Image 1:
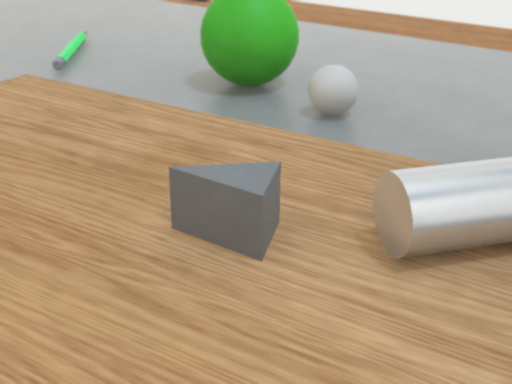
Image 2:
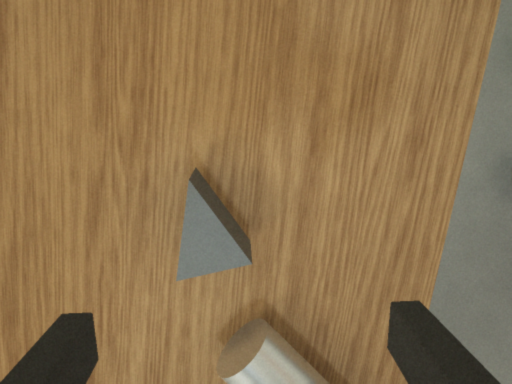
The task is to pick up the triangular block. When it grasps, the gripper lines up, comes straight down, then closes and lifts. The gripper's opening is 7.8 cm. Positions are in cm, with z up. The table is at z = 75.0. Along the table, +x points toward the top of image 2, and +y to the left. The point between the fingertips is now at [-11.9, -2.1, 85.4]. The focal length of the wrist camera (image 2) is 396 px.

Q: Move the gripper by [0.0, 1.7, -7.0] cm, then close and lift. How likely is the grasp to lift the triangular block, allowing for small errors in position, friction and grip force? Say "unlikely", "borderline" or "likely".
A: unlikely

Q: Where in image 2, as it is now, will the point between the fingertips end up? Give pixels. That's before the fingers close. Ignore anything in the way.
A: [201, 238]

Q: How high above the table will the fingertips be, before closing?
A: 3.5 cm

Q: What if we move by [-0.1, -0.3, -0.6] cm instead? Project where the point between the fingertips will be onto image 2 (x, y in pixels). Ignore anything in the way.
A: [254, 323]

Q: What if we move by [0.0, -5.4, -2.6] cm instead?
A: [402, 281]
